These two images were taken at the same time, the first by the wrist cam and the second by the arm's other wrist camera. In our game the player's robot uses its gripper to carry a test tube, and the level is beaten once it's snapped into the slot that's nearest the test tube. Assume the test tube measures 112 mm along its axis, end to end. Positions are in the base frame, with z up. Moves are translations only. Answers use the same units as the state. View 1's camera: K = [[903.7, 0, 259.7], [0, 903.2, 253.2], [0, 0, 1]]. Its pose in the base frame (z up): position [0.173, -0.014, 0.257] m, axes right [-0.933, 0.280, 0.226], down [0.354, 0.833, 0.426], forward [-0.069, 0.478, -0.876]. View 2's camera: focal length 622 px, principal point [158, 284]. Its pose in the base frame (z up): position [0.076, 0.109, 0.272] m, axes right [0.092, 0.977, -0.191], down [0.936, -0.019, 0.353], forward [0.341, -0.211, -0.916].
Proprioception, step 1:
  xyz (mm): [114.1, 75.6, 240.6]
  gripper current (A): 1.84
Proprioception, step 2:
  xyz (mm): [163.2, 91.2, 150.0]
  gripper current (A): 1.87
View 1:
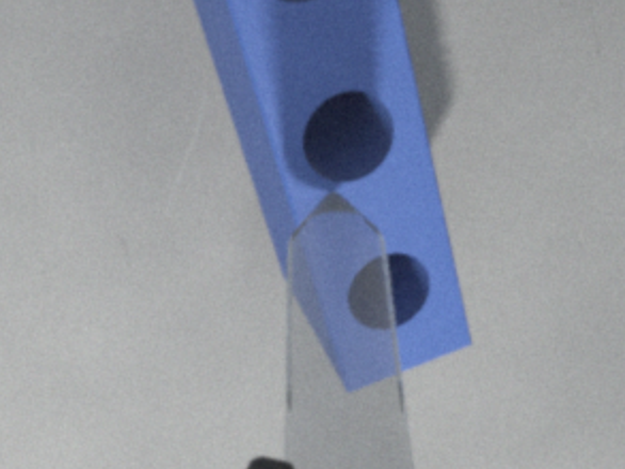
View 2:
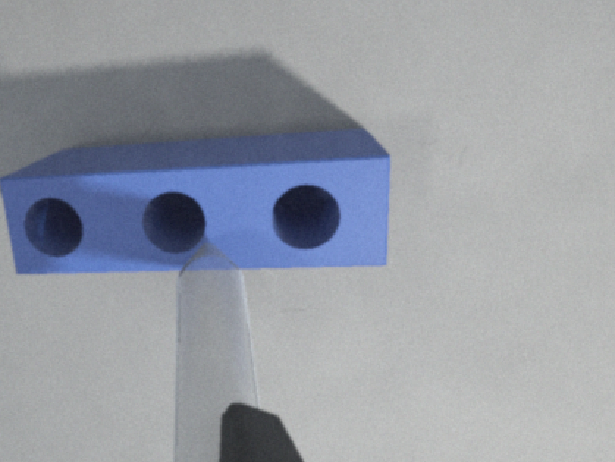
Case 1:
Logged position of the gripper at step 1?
[114.1, 75.6, 240.6]
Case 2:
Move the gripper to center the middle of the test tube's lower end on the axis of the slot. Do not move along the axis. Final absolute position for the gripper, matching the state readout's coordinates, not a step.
[154.8, 79.3, 150.0]
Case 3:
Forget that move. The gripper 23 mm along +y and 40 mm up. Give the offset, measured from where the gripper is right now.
[0.0, 23.0, 40.0]
